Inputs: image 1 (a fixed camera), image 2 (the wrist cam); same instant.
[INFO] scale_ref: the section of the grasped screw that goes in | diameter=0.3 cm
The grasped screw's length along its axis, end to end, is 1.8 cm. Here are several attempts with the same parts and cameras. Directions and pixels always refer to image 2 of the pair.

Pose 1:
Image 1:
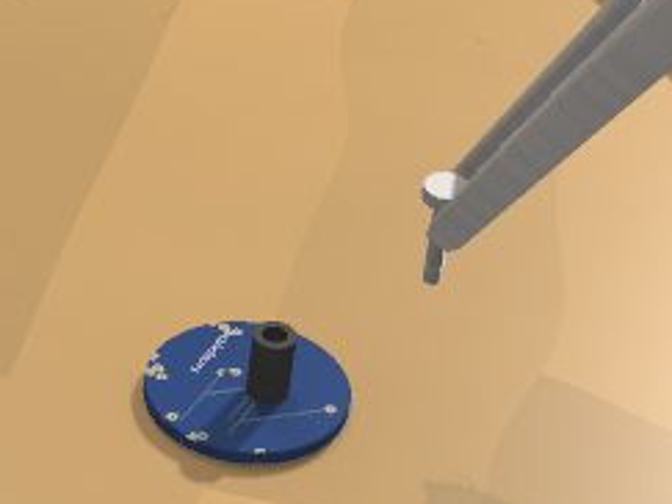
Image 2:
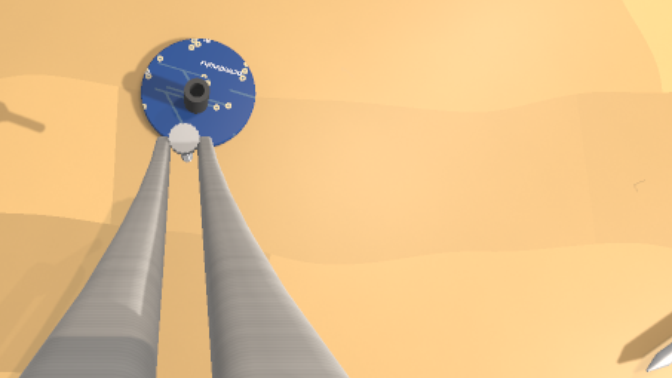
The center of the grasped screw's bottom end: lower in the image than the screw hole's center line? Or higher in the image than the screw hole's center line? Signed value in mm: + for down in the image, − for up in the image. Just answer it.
+24.0
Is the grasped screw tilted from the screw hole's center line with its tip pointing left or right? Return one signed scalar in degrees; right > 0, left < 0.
+2
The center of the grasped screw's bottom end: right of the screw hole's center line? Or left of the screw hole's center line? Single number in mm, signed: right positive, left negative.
-3.0
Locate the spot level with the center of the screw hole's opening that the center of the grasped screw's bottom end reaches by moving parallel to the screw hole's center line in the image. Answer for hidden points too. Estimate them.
(186, 170)

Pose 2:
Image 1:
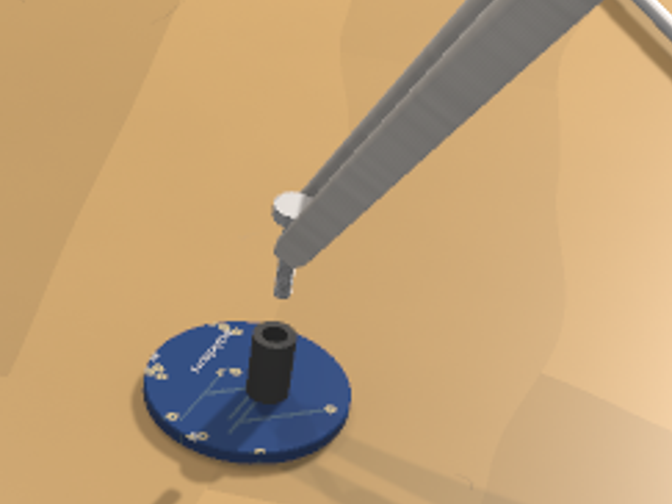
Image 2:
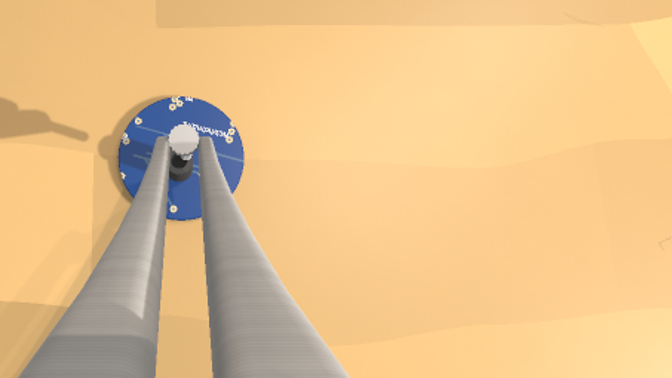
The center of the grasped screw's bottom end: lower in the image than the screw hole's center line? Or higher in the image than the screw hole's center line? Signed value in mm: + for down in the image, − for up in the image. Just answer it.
+0.1
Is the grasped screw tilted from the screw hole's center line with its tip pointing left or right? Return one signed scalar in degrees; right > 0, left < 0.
+2
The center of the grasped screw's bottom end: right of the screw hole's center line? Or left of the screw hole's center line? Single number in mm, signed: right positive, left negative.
+1.8
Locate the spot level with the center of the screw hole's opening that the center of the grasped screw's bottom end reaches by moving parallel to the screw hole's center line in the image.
(186, 160)
